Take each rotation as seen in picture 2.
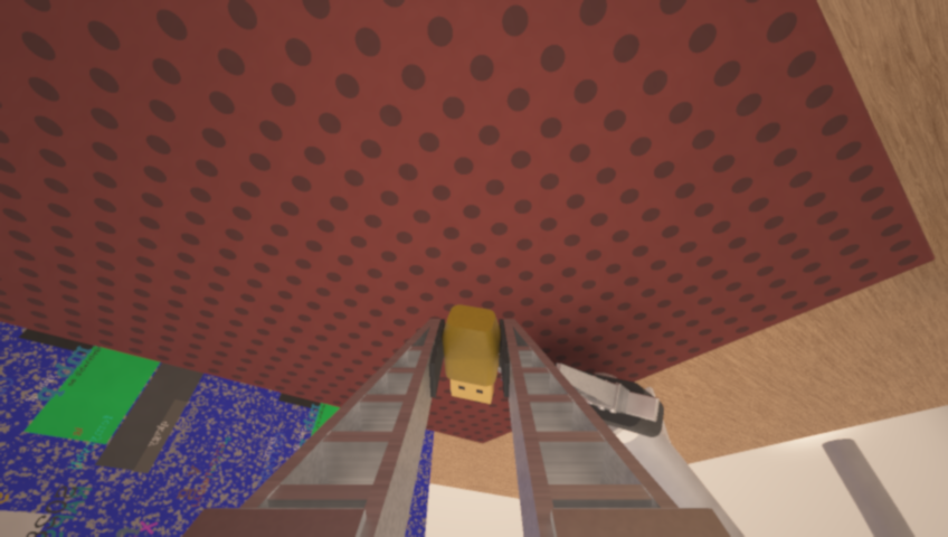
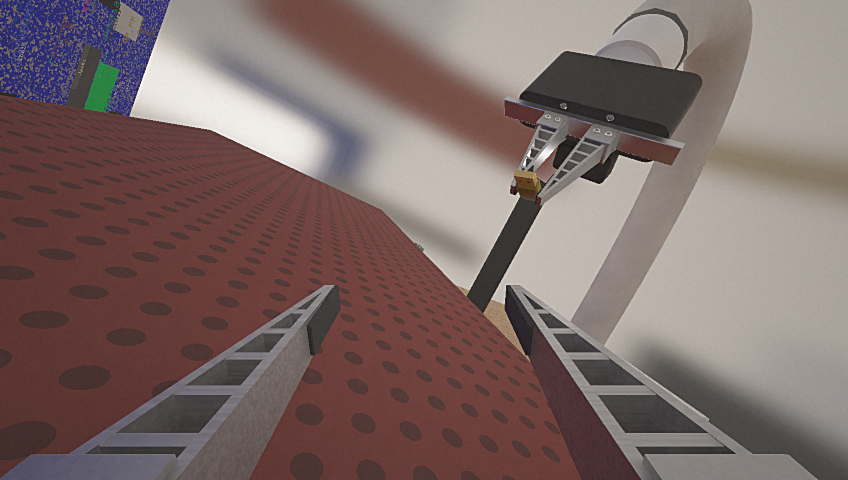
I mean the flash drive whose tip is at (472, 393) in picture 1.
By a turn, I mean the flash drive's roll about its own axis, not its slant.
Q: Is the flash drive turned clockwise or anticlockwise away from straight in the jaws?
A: anticlockwise
